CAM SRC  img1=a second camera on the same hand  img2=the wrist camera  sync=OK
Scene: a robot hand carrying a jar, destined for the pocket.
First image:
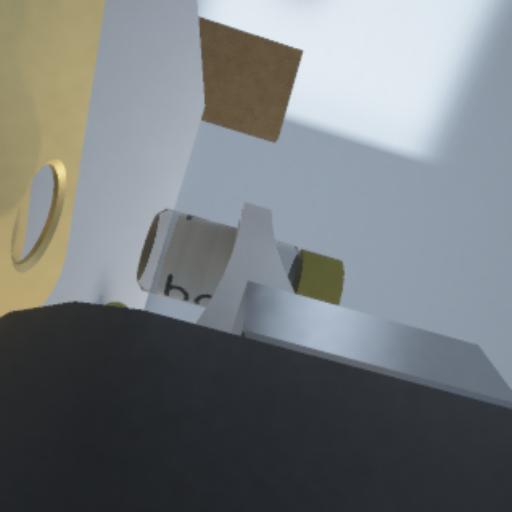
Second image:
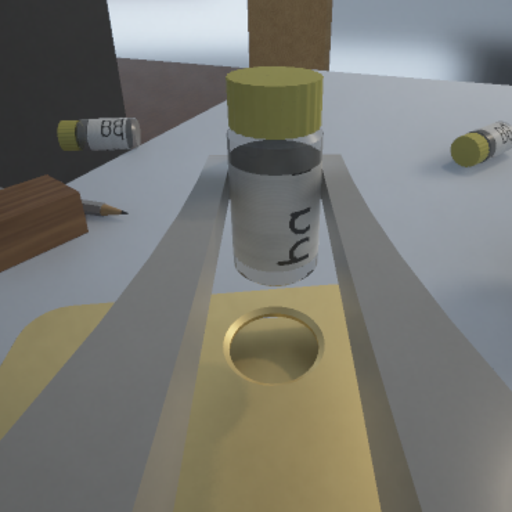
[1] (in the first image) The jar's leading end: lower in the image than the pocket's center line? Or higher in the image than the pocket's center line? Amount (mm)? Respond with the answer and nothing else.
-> Lower, 0.4 mm
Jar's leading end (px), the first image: [148, 247]
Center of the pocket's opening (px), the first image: [41, 215]
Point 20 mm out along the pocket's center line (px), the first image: [112, 235]
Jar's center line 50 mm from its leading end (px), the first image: [315, 293]
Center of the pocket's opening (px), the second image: [274, 341]
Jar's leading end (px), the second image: [275, 263]
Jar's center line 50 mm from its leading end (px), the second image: [274, 93]
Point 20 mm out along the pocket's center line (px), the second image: [273, 292]
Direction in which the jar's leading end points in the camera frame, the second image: [-0.01, 0.90, 0.43]
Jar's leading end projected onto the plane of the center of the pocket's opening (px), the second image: [276, 340]
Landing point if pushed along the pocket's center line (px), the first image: [42, 217]
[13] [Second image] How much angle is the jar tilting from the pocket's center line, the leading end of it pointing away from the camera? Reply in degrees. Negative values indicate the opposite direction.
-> 0
